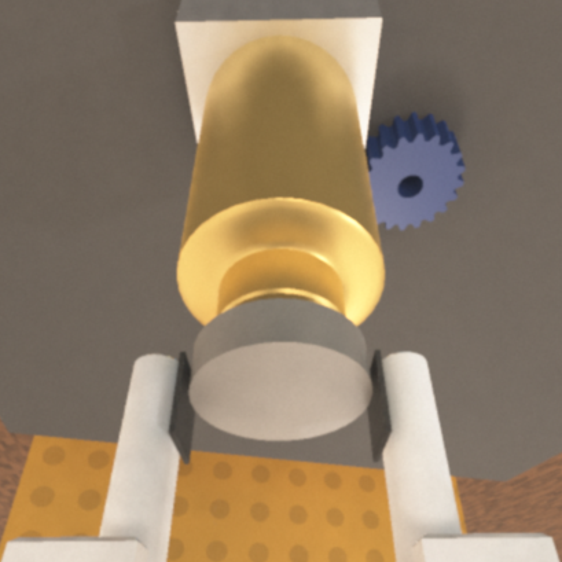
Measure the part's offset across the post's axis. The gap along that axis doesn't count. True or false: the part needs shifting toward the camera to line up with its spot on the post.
False
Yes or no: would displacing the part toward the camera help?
No
